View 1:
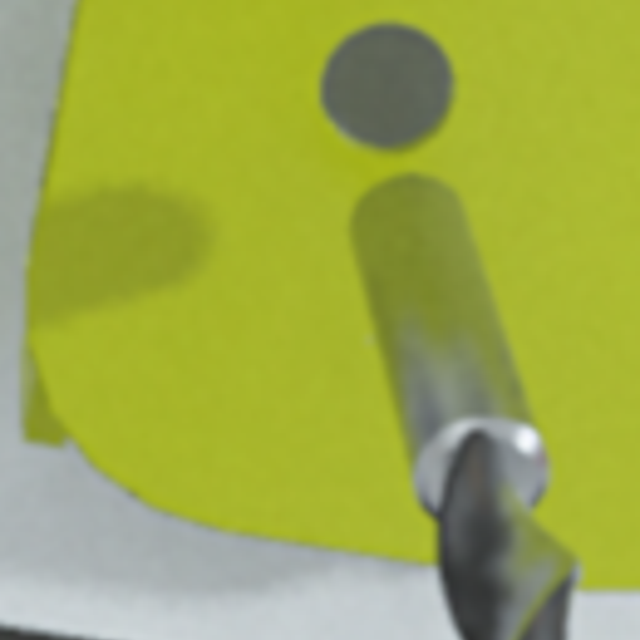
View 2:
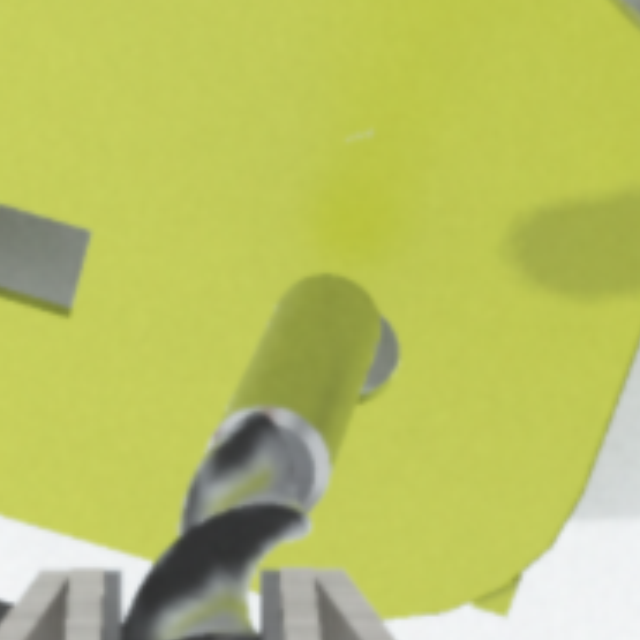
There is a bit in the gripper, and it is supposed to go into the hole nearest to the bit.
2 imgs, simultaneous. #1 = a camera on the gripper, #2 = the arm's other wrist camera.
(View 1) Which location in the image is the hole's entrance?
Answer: [387, 89]

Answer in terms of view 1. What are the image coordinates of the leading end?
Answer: [406, 222]

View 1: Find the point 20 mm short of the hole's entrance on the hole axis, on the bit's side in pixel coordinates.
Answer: [424, 189]

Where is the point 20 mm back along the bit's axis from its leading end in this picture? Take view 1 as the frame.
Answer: [453, 379]

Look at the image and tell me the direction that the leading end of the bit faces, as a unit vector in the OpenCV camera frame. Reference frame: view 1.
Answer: [-0.17, -0.59, 0.79]

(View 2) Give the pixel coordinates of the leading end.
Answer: [328, 323]

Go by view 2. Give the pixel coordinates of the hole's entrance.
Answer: [339, 352]

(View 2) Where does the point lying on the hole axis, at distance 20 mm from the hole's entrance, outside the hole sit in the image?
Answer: [309, 476]

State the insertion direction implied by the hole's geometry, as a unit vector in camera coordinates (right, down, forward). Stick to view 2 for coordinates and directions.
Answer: [0.15, -0.49, 0.86]

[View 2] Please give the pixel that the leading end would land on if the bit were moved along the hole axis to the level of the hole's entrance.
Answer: [340, 276]

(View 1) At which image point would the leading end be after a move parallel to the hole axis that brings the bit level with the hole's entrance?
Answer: [392, 180]

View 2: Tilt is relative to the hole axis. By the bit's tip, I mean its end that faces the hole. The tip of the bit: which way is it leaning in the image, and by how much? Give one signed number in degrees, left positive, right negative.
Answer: -3°

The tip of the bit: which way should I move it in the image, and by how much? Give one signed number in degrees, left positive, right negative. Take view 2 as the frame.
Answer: 3°

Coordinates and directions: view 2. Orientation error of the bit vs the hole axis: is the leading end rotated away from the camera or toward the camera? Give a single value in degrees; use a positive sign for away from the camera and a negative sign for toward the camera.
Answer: 8

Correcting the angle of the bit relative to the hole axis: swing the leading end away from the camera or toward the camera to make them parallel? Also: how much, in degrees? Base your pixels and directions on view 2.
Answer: toward, 8 degrees

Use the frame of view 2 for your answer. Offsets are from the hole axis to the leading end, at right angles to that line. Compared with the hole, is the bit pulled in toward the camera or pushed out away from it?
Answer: Pulled in

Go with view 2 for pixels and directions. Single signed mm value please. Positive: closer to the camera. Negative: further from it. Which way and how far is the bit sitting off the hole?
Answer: 6.0

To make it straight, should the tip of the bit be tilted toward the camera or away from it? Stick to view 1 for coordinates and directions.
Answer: The tip should be tilted 8° away from the camera.

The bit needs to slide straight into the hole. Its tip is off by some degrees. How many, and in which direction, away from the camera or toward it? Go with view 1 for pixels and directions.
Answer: 8 degrees, toward the camera.
